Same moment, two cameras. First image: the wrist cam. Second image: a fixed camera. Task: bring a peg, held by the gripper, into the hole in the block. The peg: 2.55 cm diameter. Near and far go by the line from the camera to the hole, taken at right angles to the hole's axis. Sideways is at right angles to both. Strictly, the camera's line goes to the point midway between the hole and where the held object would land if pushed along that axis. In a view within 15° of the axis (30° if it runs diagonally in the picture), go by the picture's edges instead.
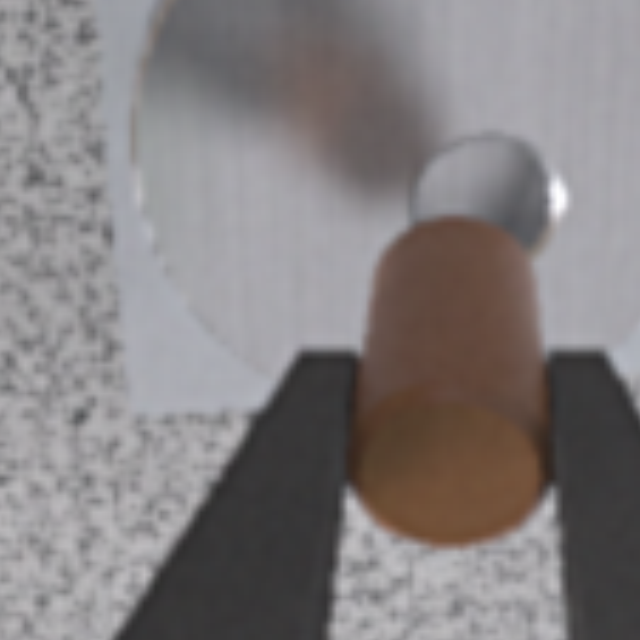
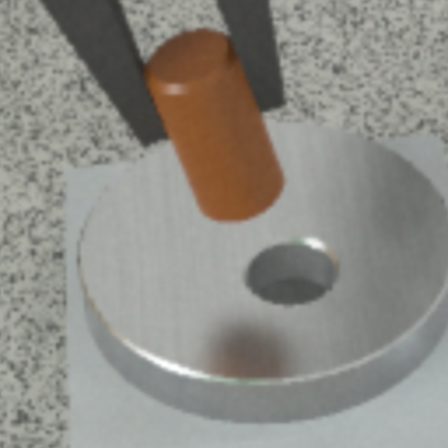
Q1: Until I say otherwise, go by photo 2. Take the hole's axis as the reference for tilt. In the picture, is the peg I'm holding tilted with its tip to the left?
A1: No
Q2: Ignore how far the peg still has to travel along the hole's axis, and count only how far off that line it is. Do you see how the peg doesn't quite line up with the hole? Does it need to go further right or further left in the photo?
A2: It needs to go further right.
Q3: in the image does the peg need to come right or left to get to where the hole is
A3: right
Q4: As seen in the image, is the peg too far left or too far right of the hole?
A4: Too far left
